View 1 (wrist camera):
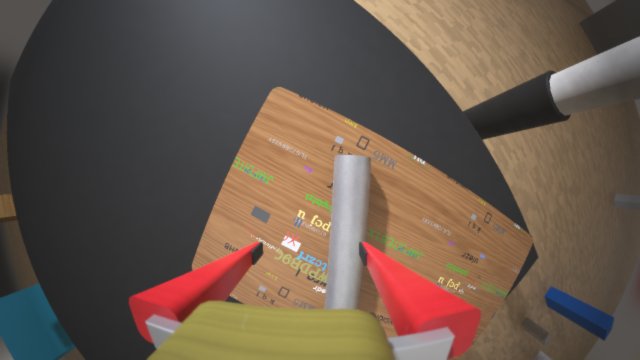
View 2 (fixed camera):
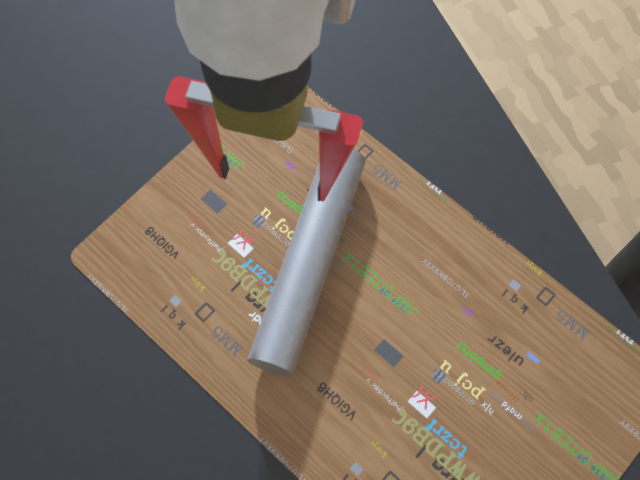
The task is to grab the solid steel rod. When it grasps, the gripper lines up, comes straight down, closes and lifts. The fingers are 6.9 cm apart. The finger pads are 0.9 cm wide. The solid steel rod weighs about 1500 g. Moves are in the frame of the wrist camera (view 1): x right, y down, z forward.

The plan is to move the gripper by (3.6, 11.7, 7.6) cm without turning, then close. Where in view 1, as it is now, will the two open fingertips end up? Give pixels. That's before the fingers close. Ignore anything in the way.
(315, 321) and (373, 319)

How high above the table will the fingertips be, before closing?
1.0 cm

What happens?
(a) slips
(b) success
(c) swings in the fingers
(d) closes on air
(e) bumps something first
c

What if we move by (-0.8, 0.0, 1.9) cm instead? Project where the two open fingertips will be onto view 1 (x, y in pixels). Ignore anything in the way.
(259, 240) and (345, 241)

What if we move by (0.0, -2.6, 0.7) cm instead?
(264, 211) and (358, 211)

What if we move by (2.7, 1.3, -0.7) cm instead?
(299, 268) and (396, 265)

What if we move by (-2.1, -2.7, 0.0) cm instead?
(234, 210) and (329, 211)

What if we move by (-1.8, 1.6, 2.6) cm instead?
(251, 256) and (331, 258)

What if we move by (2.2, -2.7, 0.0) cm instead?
(293, 211) and (390, 210)

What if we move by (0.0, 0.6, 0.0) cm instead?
(263, 255) and (358, 256)

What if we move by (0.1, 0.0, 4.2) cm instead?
(274, 234) and (351, 234)
